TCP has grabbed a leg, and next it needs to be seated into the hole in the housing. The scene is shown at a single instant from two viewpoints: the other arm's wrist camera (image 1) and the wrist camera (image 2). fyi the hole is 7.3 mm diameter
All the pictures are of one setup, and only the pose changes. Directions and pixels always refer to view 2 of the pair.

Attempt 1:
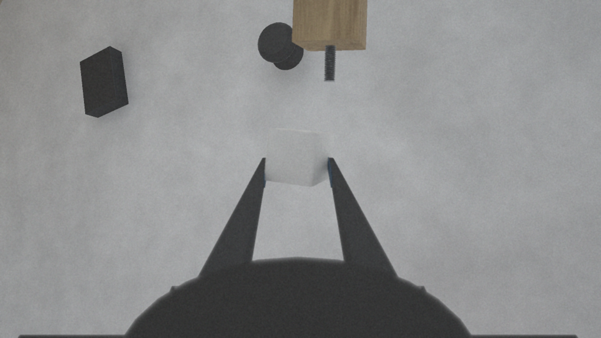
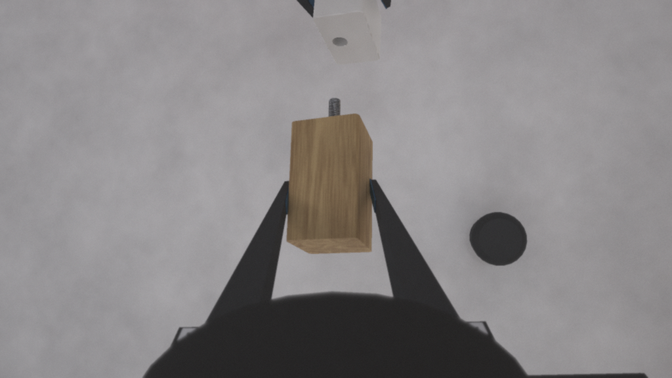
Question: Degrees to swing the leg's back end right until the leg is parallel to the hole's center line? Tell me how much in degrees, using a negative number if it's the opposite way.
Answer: -2

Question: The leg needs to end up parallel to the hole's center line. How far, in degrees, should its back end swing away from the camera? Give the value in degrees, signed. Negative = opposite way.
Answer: 4

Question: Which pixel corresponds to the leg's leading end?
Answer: (334, 100)

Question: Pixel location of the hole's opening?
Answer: (339, 42)

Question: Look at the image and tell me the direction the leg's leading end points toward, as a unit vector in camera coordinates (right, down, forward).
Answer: [0.02, -0.94, 0.34]

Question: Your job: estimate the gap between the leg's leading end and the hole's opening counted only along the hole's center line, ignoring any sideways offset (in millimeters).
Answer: 25.8 mm

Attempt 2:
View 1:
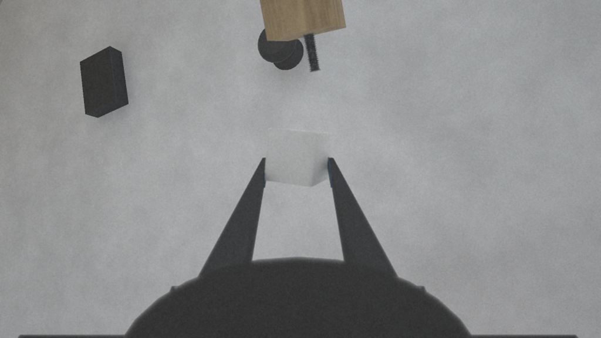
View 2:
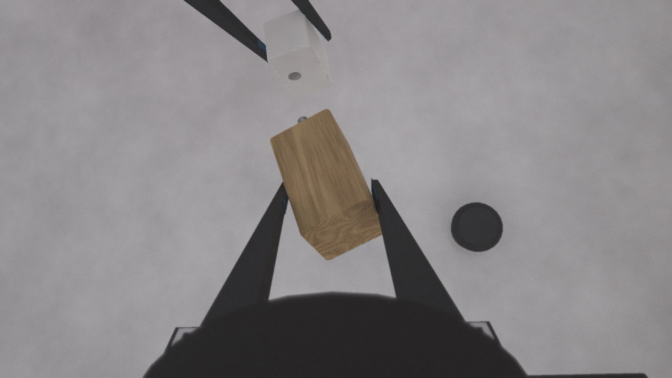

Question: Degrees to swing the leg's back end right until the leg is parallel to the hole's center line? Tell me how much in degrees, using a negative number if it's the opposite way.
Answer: -9

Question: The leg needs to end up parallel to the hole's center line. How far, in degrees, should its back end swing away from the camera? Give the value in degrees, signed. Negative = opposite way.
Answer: 16

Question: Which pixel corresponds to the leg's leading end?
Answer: (302, 120)

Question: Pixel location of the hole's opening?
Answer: (294, 76)

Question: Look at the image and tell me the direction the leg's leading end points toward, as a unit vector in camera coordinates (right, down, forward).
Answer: [-0.29, -0.73, 0.61]

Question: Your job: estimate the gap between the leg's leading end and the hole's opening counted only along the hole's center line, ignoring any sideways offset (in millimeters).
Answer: 29.0 mm

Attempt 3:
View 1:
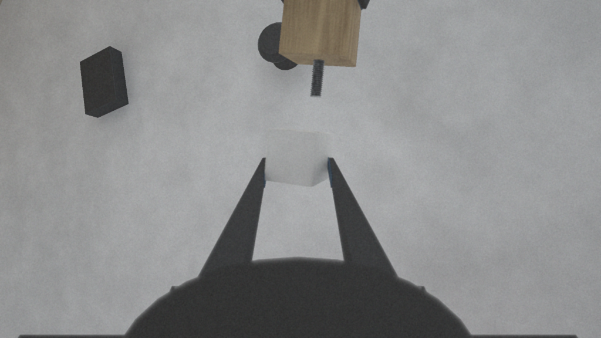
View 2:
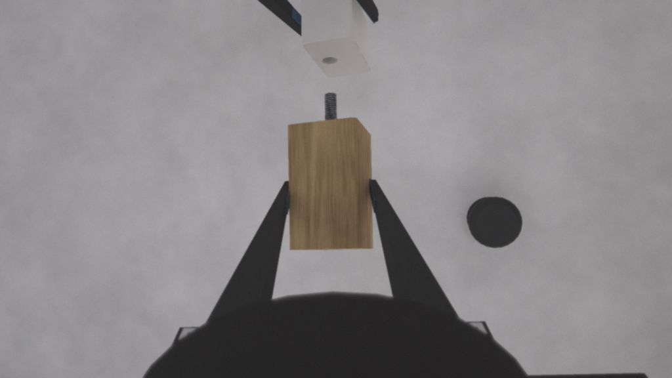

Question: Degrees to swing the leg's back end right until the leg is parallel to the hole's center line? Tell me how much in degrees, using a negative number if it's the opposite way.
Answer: 0

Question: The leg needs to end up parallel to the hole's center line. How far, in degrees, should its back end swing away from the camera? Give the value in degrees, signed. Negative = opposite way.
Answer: 0

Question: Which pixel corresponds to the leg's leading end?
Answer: (330, 94)

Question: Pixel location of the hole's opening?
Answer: (329, 60)

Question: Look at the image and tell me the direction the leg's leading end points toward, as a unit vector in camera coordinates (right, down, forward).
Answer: [-0.02, -0.99, 0.16]

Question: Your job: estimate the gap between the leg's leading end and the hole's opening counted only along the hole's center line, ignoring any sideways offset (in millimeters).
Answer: 16.9 mm

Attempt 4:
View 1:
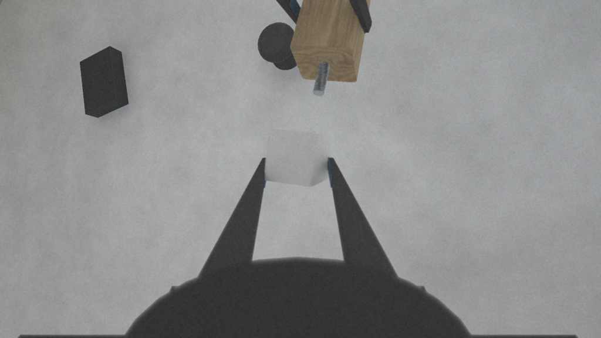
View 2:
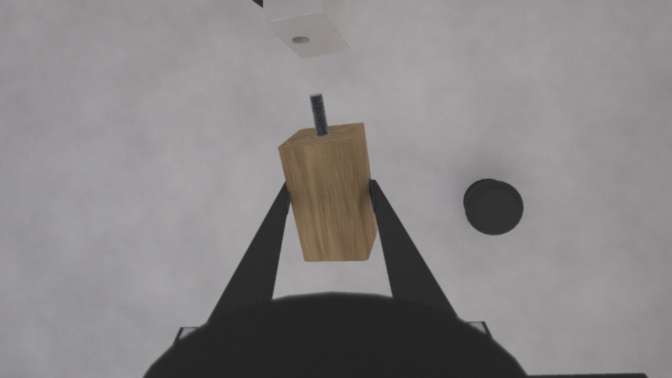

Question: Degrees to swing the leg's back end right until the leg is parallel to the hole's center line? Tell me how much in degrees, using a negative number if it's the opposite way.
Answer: -8

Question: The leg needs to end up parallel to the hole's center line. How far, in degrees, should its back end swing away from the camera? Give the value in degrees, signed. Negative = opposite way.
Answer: -24

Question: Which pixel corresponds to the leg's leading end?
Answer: (315, 94)

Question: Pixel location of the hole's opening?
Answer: (300, 40)

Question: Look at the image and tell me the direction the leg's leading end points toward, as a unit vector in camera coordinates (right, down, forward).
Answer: [-0.16, -0.93, -0.34]

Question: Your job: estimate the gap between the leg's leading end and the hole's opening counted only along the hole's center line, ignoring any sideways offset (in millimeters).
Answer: 19.5 mm

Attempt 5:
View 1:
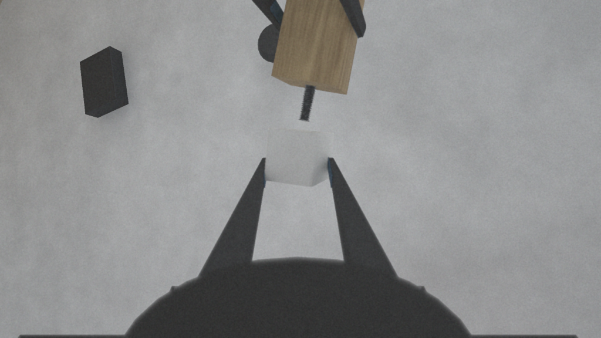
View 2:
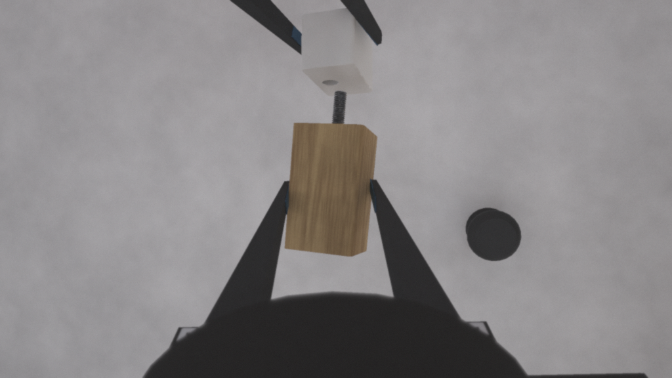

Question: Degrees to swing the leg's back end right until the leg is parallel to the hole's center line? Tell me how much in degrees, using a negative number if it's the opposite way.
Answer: 4

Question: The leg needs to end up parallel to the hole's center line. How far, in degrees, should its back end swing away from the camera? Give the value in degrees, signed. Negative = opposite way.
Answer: -3

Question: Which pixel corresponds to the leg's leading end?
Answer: (340, 92)

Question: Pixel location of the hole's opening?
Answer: (330, 82)

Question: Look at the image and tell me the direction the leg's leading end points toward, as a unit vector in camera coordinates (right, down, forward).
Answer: [0.09, -1.00, 0.05]

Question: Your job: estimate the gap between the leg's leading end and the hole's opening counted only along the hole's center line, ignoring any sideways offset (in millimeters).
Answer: 4.8 mm

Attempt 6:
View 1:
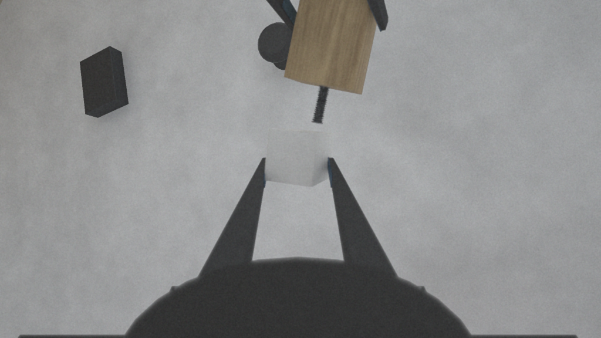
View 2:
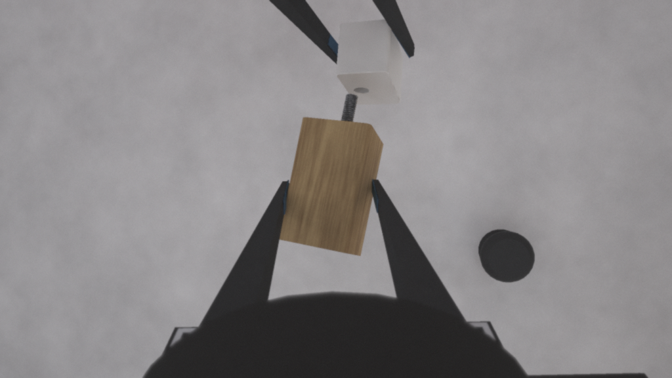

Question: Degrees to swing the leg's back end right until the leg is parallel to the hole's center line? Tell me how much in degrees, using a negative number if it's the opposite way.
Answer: 7

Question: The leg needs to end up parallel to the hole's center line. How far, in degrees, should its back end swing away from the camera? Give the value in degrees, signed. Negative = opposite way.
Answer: 0

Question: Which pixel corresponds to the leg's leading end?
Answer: (352, 95)

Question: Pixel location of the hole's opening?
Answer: (361, 90)

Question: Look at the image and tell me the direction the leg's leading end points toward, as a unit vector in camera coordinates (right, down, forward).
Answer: [0.20, -0.97, 0.15]

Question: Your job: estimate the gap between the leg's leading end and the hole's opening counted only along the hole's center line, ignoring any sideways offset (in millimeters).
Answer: 4.3 mm
